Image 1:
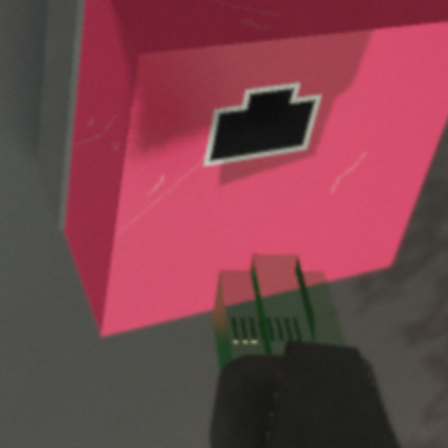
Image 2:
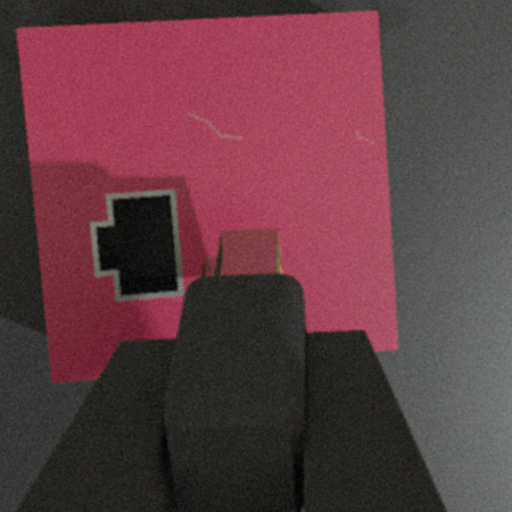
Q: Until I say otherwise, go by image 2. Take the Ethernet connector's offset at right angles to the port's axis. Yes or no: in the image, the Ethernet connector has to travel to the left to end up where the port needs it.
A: Yes
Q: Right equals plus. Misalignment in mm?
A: 12 mm
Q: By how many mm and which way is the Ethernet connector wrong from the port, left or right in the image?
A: 12 mm right
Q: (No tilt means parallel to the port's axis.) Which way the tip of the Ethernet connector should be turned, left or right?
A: It should be turned to the left.
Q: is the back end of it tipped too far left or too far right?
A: left
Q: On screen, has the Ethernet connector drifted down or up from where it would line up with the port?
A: Down
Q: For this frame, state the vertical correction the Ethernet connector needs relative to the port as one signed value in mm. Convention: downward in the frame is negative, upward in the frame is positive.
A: +2 mm
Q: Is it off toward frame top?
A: No
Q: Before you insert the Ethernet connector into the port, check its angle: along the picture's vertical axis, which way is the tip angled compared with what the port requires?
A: Up
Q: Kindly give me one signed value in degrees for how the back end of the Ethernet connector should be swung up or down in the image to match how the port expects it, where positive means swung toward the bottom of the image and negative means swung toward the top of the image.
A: -18°
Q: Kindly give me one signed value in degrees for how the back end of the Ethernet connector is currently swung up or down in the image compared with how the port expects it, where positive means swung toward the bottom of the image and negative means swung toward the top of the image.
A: +18°
